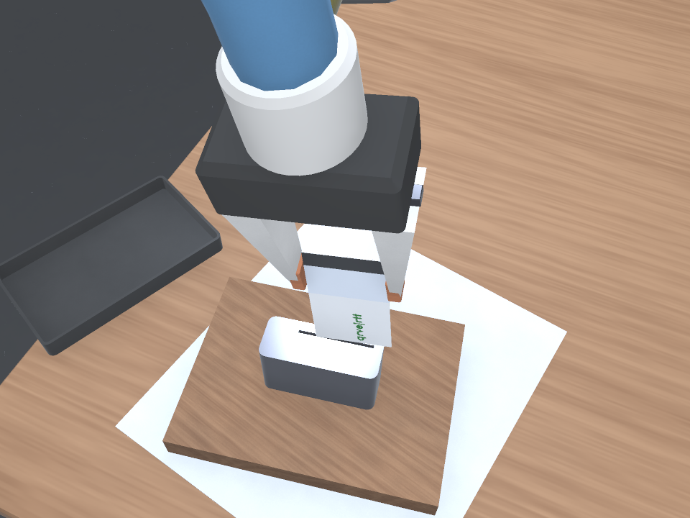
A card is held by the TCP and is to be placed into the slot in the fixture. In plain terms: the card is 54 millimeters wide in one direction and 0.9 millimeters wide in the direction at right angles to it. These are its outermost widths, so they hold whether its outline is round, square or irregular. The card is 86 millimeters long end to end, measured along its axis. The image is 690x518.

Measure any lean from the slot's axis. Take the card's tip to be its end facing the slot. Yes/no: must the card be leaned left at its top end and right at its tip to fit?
no

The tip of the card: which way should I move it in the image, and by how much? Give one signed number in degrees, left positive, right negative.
5°

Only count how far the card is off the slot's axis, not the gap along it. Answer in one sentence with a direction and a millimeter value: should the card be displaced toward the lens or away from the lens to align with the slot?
It should be displaced 6 mm away from the lens.

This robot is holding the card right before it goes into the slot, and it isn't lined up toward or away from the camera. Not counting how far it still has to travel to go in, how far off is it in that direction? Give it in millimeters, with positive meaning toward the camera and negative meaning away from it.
+6 mm

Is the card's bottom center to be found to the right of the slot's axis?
Yes

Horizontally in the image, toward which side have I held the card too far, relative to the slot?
The right.

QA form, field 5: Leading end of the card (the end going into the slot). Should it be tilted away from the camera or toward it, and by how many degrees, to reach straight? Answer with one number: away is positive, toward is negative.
7°
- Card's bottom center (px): [353, 341]
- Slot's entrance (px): [336, 339]
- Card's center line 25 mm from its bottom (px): [351, 319]
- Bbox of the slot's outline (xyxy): [300, 330, 372, 347]
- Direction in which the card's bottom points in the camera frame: [0.08, 0.69, 0.72]
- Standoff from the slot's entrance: 0.007 m
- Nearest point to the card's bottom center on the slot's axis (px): [336, 333]
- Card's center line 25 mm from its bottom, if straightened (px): [354, 322]
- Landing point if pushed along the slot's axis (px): [353, 346]
